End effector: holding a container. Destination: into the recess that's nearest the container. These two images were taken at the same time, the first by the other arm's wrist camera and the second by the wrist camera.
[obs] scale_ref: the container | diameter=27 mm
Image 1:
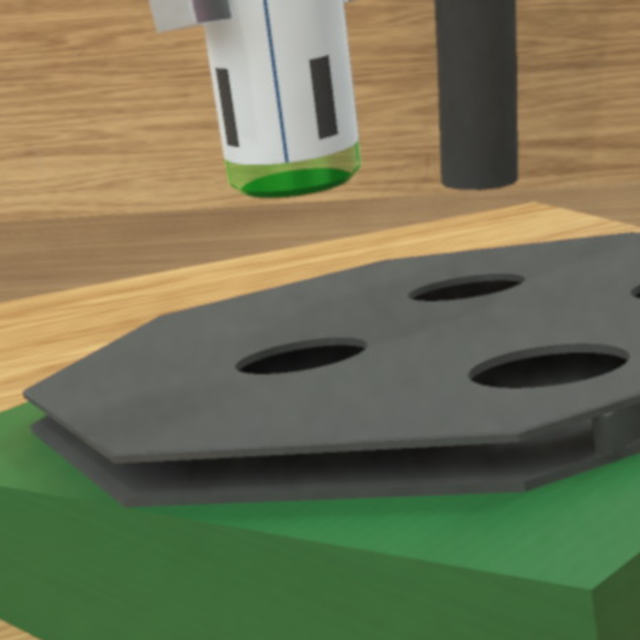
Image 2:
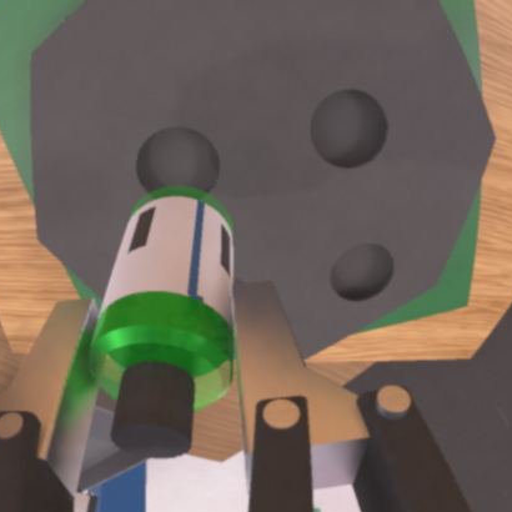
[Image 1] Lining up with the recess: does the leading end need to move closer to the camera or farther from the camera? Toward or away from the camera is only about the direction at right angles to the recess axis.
Farther
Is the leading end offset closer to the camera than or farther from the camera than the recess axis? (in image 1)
Closer
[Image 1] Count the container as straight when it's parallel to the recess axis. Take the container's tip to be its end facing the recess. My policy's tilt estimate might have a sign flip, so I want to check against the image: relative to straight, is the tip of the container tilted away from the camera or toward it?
The tip is tilted away from the camera.
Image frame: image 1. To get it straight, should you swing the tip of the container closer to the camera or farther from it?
closer
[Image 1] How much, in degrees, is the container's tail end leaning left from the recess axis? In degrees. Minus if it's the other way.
-2
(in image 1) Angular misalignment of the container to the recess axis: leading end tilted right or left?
Left
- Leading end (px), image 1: [296, 182]
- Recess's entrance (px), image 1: [301, 355]
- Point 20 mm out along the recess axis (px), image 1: [285, 262]
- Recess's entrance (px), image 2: [177, 167]
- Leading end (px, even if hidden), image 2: [181, 226]
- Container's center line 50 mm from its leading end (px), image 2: [157, 387]
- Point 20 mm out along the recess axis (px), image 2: [174, 187]
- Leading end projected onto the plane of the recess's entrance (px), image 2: [186, 181]
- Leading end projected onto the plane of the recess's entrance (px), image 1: [325, 354]
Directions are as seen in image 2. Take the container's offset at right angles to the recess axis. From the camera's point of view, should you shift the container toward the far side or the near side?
The near side
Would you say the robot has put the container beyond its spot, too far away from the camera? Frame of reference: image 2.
Yes
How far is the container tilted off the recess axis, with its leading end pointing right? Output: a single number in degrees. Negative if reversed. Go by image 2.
1
